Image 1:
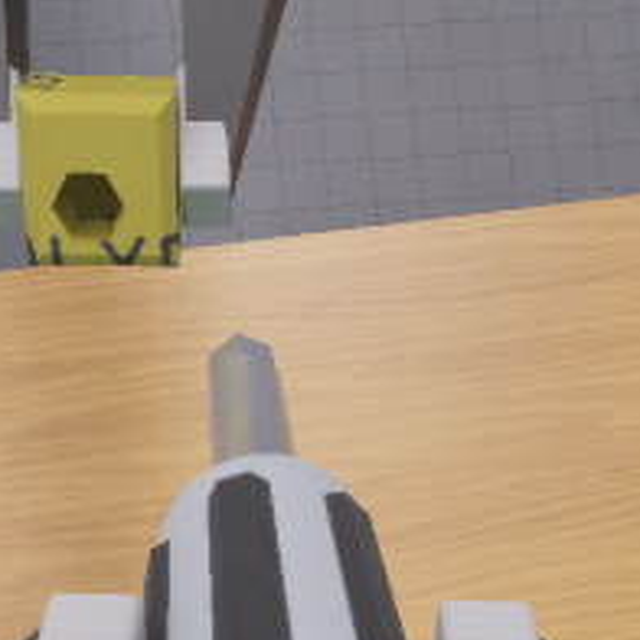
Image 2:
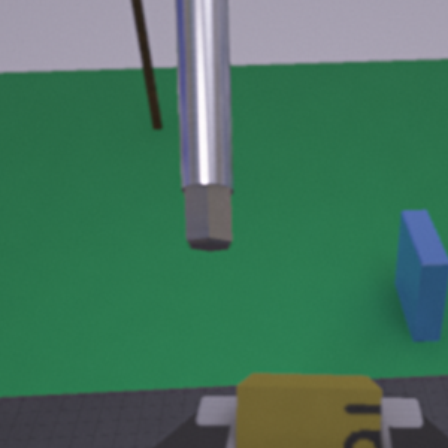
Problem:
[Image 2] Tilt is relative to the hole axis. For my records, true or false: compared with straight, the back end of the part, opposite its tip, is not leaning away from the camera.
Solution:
True

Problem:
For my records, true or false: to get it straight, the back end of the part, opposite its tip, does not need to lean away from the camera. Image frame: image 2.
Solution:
False

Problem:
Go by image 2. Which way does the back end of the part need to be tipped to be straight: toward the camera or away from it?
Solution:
The back end needs to be tipped away from the camera.

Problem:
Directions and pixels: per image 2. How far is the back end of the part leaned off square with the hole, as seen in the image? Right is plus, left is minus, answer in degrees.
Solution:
-2°

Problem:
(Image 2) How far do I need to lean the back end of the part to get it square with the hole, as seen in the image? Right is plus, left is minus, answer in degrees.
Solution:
2°

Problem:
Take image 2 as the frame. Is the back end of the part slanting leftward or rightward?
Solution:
It slants leftward.

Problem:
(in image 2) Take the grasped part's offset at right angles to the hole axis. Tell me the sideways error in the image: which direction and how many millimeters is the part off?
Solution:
Left, 20.1 mm

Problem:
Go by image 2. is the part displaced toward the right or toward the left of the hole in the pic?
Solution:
toward the left

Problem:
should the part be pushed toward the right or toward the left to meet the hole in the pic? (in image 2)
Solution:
toward the right

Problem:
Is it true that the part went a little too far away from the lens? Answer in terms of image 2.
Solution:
Yes
